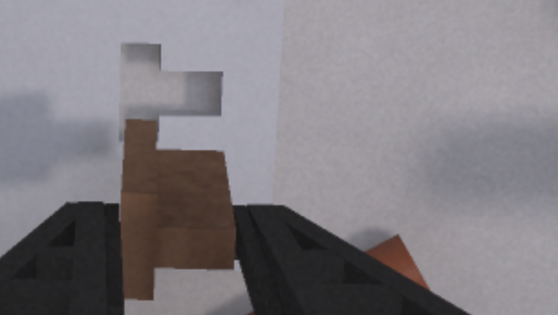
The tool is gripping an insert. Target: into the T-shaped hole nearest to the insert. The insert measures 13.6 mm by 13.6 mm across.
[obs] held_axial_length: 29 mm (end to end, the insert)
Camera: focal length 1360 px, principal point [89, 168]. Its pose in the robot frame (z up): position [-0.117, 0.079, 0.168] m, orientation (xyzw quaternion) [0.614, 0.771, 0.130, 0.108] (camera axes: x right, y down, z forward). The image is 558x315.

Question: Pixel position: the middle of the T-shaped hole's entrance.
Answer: [170, 93]
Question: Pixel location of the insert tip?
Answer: [173, 167]
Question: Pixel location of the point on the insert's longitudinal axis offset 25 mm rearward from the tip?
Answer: [176, 236]
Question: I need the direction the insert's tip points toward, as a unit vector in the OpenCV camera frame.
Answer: [0.04, -0.33, 0.94]
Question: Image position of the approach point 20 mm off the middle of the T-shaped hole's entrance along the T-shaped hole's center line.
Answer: [177, 134]
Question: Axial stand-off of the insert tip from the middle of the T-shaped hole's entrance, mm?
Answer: 20.9 mm
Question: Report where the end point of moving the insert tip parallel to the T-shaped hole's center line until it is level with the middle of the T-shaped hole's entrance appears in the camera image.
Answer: [166, 121]
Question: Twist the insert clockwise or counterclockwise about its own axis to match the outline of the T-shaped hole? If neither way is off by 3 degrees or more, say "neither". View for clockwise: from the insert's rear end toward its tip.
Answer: neither
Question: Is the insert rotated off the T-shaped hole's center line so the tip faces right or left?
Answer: right
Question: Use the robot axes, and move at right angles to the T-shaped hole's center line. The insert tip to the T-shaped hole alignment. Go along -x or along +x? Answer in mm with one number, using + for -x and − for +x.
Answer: 4.4
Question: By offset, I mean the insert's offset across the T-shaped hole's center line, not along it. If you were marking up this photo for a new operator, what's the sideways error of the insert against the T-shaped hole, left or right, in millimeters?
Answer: Left, 1.3 mm
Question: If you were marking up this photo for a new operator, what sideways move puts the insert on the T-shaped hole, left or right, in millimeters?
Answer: Right, 1.3 mm
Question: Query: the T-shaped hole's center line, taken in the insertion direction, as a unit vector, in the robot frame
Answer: [0.00, 0.00, -1.00]
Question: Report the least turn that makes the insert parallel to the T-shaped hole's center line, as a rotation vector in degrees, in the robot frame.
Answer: [-2, -1, 0]
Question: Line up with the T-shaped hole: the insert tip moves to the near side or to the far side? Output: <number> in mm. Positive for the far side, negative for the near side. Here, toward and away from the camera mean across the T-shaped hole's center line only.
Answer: -4.3
